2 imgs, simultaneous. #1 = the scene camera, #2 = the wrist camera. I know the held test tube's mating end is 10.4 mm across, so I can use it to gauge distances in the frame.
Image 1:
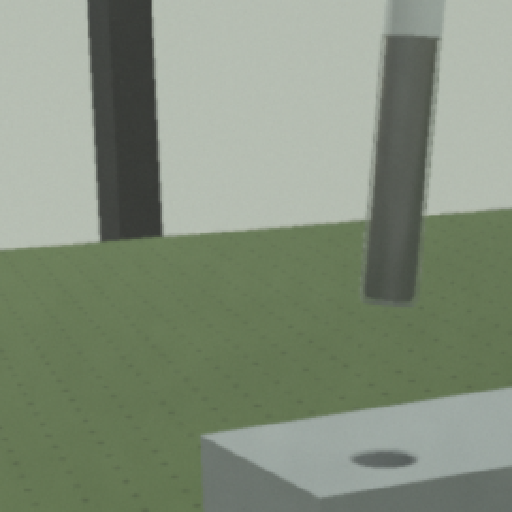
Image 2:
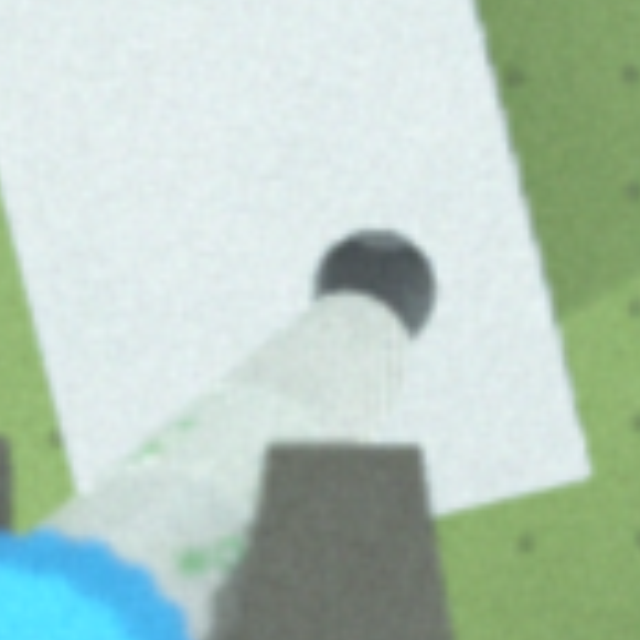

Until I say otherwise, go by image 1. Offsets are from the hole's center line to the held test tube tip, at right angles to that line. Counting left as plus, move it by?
1.3 mm
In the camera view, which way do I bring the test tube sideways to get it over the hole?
To the left
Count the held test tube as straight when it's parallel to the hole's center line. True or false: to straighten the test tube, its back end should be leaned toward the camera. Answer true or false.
true
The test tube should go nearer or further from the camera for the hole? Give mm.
Nearer, 1.7 mm.
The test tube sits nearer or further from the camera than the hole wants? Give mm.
Further, 1.7 mm.
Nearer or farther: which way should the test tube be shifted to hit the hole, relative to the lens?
Nearer
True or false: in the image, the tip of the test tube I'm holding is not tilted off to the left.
False
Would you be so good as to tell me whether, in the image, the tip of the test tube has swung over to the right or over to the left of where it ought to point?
It has swung 6.1° over to the left.
